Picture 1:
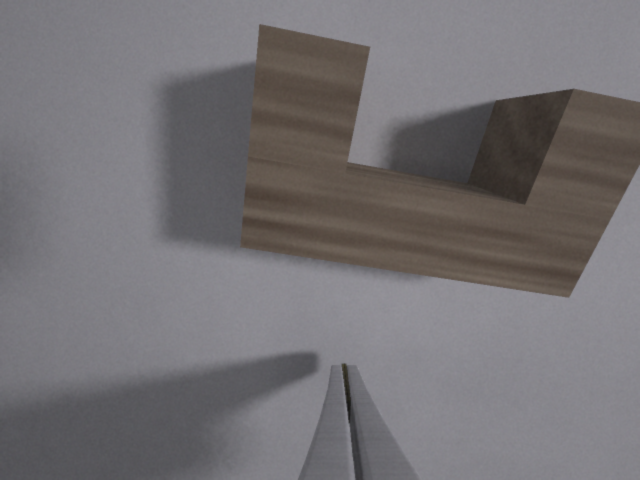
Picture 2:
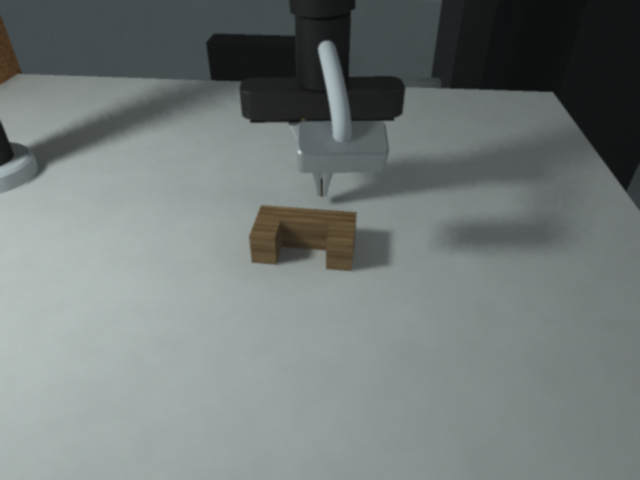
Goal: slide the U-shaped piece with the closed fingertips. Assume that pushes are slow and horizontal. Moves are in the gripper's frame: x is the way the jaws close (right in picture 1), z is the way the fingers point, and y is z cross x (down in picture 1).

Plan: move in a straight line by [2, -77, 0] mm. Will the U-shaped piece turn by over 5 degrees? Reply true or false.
true

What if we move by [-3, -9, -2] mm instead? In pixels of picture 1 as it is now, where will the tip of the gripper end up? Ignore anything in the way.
[336, 358]

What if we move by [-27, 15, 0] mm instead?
[272, 405]

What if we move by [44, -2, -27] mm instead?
[503, 441]

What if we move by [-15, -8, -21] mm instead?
[300, 407]

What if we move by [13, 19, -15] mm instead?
[383, 447]

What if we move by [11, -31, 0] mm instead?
[379, 303]
